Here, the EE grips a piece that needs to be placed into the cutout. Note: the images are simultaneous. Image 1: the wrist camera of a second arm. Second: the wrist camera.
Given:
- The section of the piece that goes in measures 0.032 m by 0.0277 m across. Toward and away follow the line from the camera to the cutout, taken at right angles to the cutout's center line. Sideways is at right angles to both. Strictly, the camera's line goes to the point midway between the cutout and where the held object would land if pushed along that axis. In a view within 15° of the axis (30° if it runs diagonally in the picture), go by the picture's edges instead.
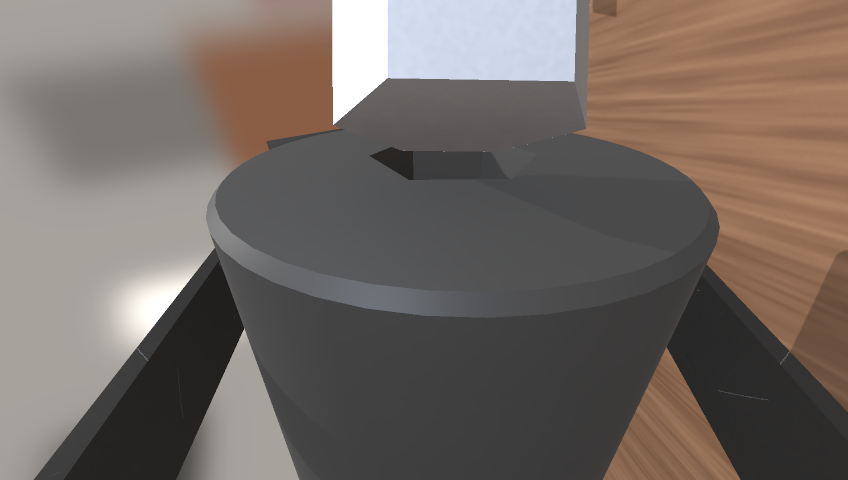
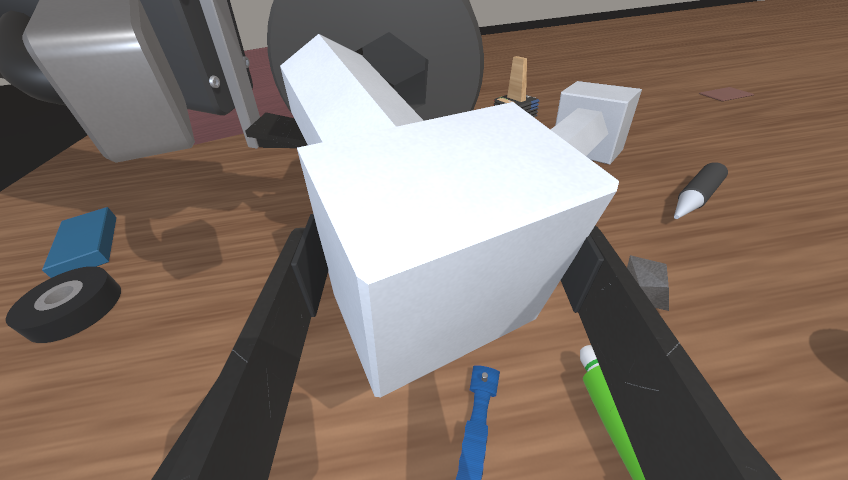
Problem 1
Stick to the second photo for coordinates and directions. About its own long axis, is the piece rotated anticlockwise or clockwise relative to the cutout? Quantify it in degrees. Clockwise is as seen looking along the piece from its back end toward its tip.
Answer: 0.7° anticlockwise
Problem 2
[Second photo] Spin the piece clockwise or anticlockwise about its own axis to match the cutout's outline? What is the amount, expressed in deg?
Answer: 0.7° clockwise
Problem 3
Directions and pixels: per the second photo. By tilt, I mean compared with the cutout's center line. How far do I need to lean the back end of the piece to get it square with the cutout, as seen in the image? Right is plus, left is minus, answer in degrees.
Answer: -25.8°
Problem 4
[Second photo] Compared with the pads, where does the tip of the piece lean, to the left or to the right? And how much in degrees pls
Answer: 26.6° left
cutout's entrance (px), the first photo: (453, 154)
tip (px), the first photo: (460, 127)
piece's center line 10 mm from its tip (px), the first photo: (461, 45)
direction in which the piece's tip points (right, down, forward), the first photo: [-0.01, 1.00, 0.04]
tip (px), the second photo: (326, 84)
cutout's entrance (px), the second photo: (389, 80)
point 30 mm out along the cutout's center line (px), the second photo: (383, 119)
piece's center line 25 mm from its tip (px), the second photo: (350, 118)
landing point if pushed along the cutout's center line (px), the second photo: (331, 73)
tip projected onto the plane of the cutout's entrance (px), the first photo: (457, 197)
